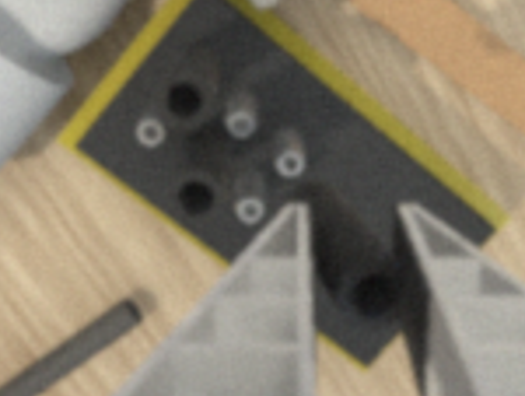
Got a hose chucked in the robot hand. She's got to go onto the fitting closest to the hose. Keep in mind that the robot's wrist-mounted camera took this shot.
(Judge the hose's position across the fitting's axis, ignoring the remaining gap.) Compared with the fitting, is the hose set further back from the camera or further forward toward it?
Further back
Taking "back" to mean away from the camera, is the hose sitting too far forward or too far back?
too far back
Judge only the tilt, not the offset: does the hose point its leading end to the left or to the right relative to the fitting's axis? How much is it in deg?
Left, 9°
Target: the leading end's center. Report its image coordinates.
(313, 208)
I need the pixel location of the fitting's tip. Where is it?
(290, 164)
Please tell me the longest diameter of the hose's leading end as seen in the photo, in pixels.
60 px
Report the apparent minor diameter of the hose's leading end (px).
55 px
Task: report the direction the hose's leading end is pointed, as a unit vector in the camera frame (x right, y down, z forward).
[-0.20, -0.29, 0.94]
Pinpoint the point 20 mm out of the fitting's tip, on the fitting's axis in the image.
(294, 187)
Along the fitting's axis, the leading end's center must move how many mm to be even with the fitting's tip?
Can't tell exactly at this size: probably 25 to 47 mm. A closer look would settle it.
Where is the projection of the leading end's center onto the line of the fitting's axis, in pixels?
(296, 201)
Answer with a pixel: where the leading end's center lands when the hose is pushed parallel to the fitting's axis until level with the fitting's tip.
(305, 170)
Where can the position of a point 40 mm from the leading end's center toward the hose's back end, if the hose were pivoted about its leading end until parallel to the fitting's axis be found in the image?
(330, 282)
